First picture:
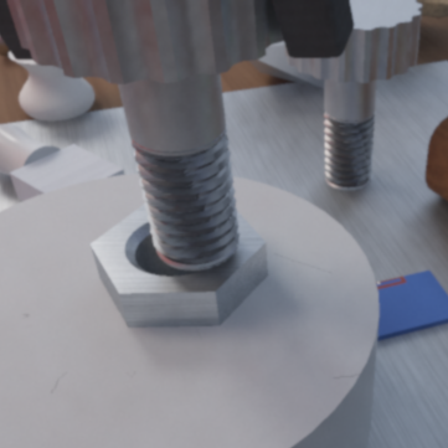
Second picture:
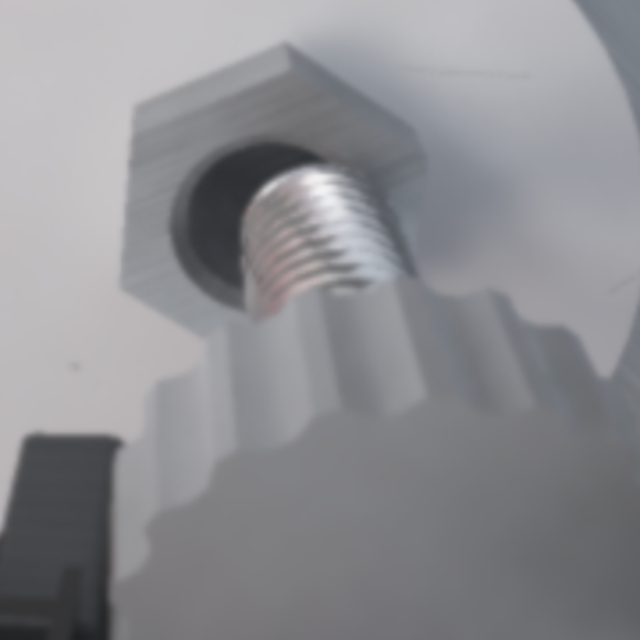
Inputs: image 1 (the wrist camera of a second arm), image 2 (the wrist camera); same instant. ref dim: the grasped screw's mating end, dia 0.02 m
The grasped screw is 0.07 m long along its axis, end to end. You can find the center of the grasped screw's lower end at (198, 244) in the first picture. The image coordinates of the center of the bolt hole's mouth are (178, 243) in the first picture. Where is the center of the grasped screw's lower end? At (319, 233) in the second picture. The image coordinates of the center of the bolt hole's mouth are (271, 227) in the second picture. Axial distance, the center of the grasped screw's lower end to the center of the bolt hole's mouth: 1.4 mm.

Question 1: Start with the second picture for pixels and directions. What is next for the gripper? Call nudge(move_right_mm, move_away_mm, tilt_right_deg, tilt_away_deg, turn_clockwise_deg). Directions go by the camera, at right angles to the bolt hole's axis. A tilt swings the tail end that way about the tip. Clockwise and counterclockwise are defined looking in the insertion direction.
nudge(-5.7, -1.2, 0, -2, 0)
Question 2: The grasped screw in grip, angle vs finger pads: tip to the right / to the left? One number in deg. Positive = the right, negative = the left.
-9
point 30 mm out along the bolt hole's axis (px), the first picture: (158, 128)
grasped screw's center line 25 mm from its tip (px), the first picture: (182, 152)
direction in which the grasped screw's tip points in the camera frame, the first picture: [-0.01, 0.72, 0.69]
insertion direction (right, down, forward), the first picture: [-0.02, 0.75, 0.66]
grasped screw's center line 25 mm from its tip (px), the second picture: (343, 343)
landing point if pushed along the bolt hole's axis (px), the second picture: (318, 228)
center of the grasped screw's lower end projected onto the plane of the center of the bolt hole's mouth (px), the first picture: (199, 249)
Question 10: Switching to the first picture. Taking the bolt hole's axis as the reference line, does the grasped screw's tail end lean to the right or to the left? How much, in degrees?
left, 1°
